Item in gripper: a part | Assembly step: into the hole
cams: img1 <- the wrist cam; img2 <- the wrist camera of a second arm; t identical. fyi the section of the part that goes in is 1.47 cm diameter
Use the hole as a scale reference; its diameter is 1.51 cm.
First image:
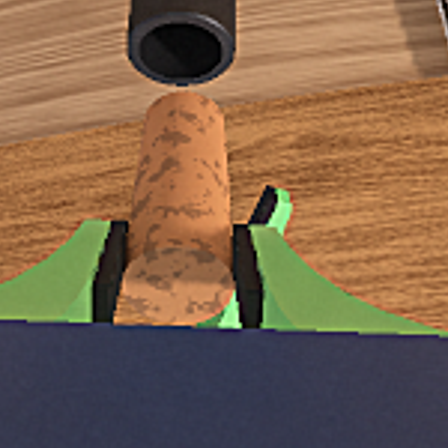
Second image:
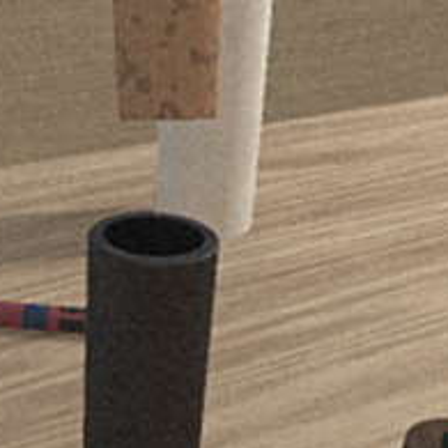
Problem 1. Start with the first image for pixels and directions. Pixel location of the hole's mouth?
(180, 52)

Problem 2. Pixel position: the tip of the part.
(183, 124)

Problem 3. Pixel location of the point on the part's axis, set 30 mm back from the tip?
(179, 245)

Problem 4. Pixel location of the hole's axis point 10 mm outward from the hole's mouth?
(178, 93)

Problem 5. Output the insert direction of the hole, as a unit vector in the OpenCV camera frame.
[0.03, -0.89, 0.45]

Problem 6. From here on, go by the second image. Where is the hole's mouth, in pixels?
(153, 235)

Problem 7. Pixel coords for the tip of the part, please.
(168, 118)

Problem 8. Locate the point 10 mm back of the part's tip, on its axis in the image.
(167, 39)

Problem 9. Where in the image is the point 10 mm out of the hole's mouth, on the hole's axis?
(157, 168)

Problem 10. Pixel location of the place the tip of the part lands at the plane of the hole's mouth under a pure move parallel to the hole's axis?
(160, 235)

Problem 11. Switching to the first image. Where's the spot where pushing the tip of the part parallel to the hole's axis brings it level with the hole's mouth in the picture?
(186, 52)

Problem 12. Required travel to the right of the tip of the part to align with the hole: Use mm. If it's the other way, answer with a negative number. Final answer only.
-1.1

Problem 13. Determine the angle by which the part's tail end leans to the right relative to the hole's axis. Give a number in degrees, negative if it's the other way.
0

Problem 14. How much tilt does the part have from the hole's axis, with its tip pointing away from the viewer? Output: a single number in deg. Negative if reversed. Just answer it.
16

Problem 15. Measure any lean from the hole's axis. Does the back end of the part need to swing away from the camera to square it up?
Yes
